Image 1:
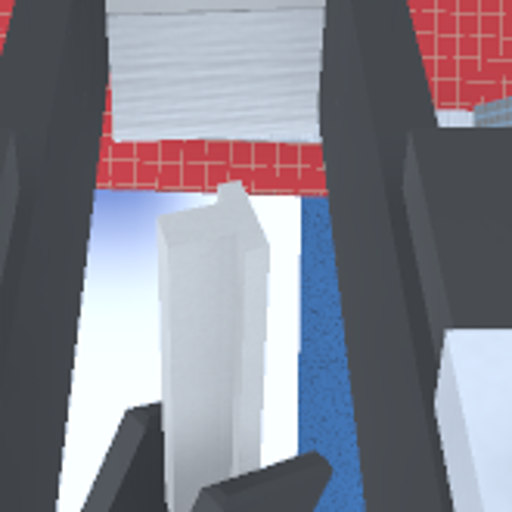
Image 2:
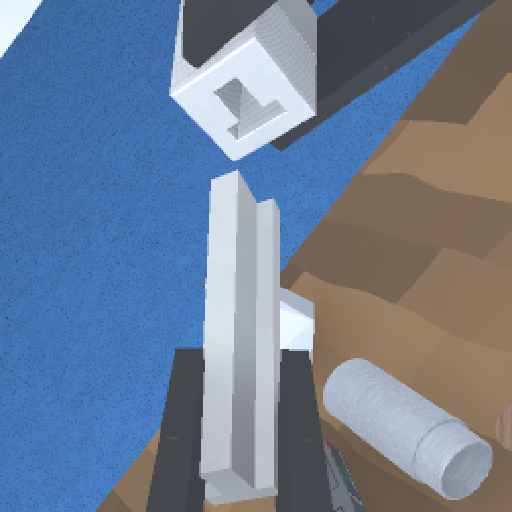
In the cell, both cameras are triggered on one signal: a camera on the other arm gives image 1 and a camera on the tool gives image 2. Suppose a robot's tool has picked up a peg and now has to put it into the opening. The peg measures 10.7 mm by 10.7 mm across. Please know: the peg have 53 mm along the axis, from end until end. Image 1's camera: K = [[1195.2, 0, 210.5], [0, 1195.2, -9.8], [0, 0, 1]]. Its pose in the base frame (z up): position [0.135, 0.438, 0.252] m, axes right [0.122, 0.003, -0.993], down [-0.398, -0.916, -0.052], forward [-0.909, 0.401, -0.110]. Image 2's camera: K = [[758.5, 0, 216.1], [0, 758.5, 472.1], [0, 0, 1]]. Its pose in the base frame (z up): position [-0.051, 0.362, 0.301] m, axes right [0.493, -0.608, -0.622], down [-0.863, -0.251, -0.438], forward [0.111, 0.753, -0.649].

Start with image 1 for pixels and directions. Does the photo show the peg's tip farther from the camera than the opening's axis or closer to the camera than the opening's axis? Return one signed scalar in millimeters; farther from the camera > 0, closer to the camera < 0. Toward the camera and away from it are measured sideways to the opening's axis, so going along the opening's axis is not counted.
-0.1

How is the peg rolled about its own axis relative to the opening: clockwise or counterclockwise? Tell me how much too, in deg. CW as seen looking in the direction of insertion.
clockwise, 13°

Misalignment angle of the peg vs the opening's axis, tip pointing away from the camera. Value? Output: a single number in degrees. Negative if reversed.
+2

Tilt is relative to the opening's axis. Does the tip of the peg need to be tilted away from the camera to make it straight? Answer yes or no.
no
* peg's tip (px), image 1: [208, 221]
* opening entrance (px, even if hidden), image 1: [209, 75]
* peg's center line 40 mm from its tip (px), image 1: [208, 442]
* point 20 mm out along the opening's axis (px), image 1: [208, 213]
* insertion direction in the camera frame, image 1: [0.00, -0.80, -0.60]
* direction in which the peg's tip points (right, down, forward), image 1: [0.00, -0.82, -0.57]
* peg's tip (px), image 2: [237, 197]
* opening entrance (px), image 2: [243, 106]
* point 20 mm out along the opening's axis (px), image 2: [237, 191]
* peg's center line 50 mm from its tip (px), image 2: [231, 463]
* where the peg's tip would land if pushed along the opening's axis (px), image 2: [243, 106]
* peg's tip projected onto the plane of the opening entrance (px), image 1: [209, 75]

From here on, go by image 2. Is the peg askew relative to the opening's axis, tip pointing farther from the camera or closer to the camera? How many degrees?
farther, 2°
